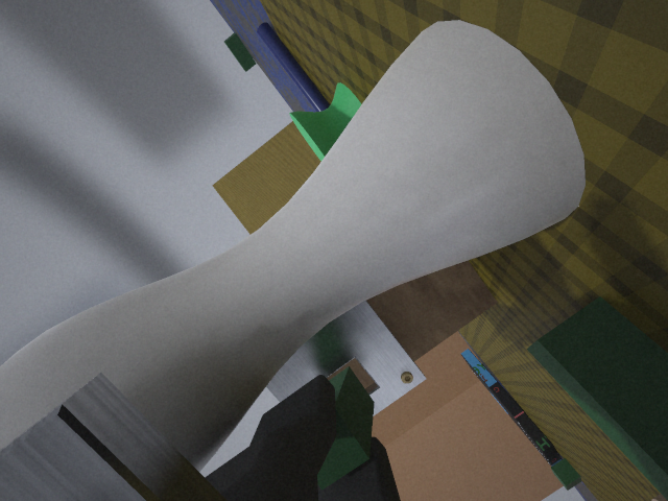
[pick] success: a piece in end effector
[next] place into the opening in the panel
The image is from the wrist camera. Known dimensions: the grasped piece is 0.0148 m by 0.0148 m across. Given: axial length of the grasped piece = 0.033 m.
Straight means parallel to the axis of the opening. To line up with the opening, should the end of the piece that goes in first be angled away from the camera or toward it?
toward
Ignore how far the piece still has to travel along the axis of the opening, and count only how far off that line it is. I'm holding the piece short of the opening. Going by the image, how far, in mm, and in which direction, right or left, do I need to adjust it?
2.8 mm, right
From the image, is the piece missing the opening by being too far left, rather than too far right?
Yes
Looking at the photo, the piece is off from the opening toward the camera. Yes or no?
Yes
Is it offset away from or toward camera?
Toward
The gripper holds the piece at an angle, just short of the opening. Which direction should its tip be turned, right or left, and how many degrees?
Left, 10 degrees
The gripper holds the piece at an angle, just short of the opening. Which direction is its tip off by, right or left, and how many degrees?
Right, 10 degrees
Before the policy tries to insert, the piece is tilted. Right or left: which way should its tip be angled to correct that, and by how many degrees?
Left, 10 degrees
